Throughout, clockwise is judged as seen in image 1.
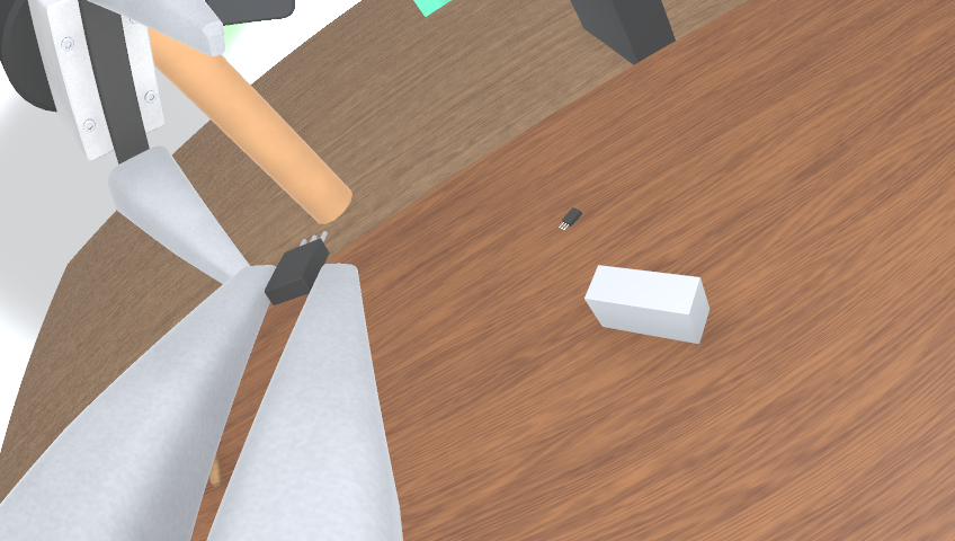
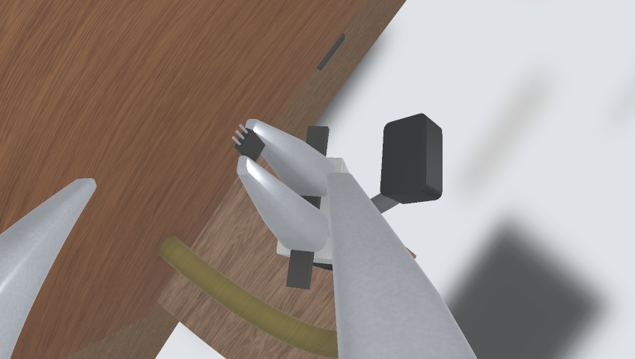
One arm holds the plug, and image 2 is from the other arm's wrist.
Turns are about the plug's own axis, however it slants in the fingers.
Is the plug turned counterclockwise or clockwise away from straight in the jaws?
Counterclockwise
